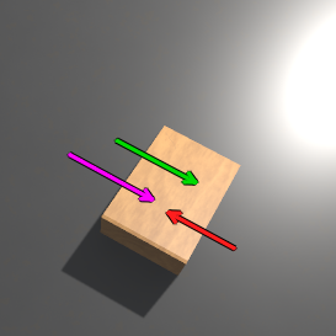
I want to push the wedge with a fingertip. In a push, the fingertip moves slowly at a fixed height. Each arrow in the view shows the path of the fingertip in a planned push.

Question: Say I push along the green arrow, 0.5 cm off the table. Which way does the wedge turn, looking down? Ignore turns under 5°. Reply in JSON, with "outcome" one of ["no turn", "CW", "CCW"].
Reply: {"outcome": "CW"}
